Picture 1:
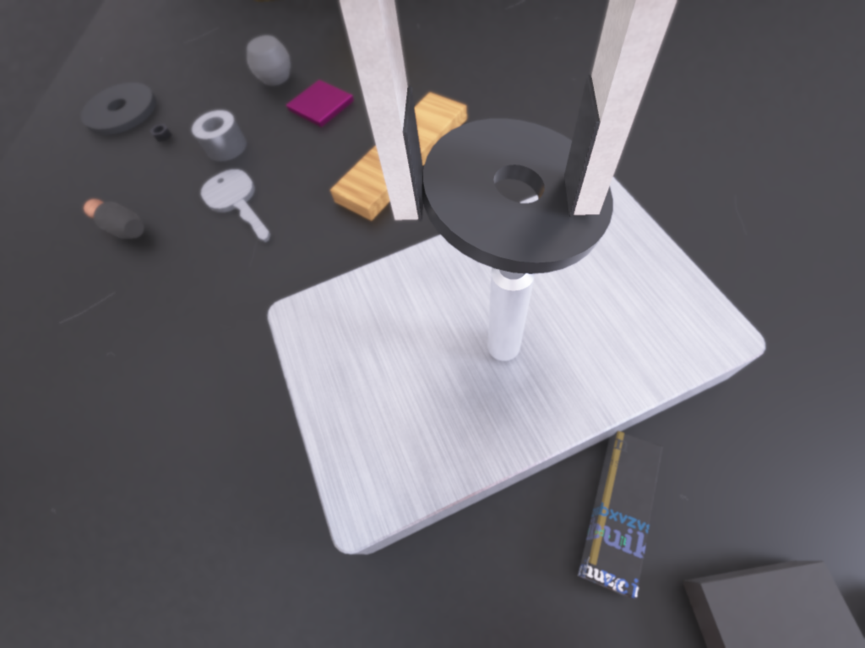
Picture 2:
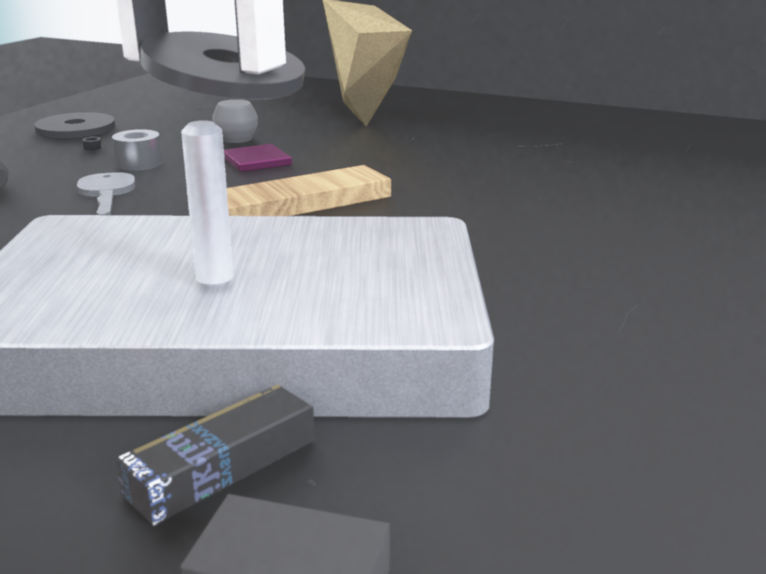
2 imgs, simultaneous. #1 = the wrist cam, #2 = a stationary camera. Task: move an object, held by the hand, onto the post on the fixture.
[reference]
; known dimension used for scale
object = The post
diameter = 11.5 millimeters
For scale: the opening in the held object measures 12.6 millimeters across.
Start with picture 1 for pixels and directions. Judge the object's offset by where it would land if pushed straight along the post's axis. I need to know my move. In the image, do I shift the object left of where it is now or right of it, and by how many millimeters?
Right of it, 2 mm
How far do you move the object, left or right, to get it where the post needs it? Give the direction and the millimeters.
2 mm right
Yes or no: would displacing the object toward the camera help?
Yes
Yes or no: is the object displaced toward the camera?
No
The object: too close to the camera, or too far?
Too far
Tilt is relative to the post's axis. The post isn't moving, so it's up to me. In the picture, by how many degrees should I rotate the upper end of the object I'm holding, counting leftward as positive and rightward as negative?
11°
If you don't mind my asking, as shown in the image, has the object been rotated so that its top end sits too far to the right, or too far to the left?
Its top end sits 11° too far to the right.
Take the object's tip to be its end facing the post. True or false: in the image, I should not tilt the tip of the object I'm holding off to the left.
True
